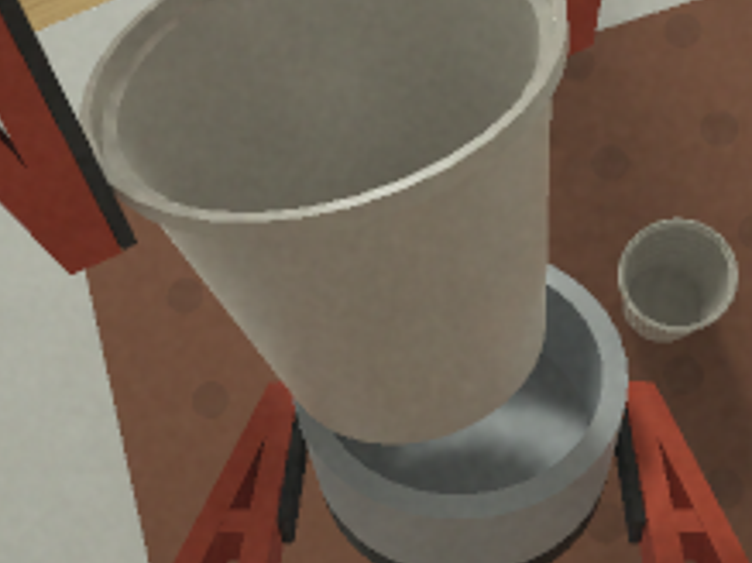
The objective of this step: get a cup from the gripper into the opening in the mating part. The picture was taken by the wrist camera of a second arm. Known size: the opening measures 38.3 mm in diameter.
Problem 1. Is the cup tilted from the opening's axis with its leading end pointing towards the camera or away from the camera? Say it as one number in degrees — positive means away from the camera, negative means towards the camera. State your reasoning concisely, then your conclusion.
If it were straight, the cup would be seen about 38° from end-on
It's seen about 41° from end-on
Its back end leans 41 - 38 = 3° away from the camera, so its leading end points towards the camera
Answer: -3
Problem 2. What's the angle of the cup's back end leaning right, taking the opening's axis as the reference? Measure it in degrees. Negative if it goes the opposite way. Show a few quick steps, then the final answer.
Leading end at (412, 331)
30 mm back along its center line: (350, 144)
If it were straight, that would be at (392, 146)
The difference has a component of 42.3 px left
At about 9.95 px/mm, that's 42.3 / 9.95 = 4.3 mm
Its back end leans asin(4.3 / 30) = 8° that way, so its leading end points right
Answer: -8
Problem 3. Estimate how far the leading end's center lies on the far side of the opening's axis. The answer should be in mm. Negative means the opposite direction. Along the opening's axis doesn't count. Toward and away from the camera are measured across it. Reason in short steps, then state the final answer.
Leading end at (412, 331), opening at (459, 367)
Gap along the axis ≈ 6.1 mm
Pushed straight in, it lands at (415, 358)
Its miss has a component of 11.3 px away from the camera
Scale that way ≈ 6.02 px/mm
Offset = 11.3 / 6.02 = 1.9 mm
Answer: 1.9
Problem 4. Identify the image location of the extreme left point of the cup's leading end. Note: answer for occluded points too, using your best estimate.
(284, 351)
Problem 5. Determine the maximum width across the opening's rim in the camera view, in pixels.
285
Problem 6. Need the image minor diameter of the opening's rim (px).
232
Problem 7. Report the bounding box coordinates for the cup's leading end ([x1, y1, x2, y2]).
[285, 235, 545, 443]
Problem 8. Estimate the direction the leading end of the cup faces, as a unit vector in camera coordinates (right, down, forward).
[0.16, 0.57, 0.81]
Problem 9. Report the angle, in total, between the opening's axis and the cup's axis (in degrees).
8
